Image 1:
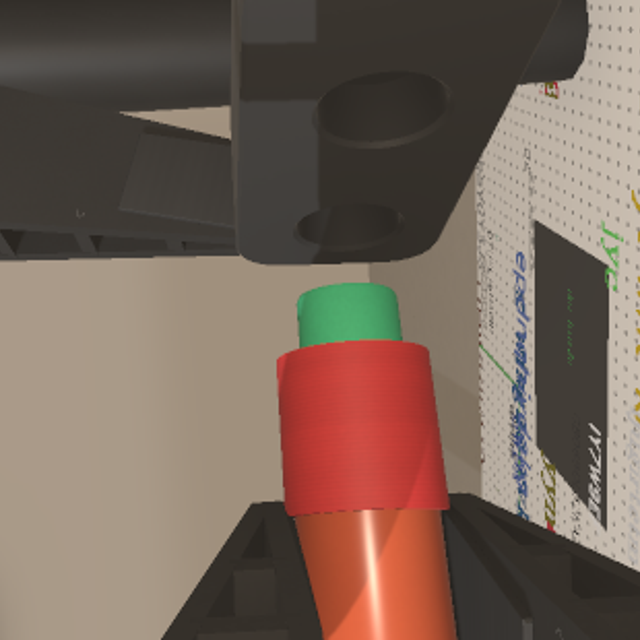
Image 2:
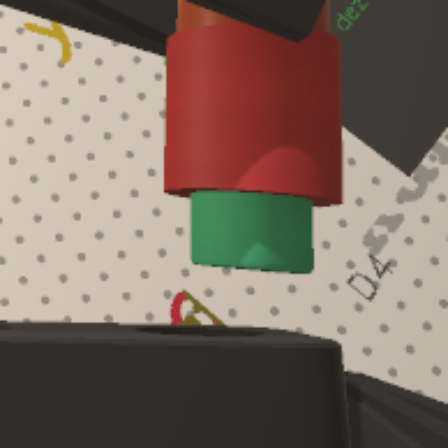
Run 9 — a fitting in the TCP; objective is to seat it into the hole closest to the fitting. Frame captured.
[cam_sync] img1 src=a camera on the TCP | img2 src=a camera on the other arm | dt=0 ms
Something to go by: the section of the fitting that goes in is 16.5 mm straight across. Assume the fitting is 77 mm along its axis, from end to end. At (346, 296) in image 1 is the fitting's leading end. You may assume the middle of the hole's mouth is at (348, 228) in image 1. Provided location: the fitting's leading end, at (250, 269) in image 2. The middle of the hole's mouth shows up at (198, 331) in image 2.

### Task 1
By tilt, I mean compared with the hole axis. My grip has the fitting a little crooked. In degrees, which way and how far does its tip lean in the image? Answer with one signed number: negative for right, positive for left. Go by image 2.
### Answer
4°
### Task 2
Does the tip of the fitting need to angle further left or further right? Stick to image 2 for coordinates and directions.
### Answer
Further right
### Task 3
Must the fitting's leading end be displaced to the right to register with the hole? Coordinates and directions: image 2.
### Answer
no
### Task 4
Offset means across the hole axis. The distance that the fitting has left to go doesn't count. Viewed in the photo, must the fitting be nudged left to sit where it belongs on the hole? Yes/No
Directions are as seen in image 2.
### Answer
Yes
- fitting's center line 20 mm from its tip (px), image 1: (358, 422)
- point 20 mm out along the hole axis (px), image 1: (362, 349)
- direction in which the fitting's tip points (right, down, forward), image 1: [-0.04, -0.90, 0.44]
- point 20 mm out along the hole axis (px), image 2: (190, 188)
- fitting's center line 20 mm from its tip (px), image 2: (250, 129)
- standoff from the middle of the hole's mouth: 8.7 mm
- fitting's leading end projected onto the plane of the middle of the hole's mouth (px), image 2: (255, 332)
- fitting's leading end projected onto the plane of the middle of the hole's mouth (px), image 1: (341, 248)
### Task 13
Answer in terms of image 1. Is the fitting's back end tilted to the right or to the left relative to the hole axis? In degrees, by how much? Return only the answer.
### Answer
1 degree left
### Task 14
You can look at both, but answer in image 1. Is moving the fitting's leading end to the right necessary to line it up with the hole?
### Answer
yes
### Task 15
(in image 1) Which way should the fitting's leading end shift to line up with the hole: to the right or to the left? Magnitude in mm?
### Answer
1.6 mm right
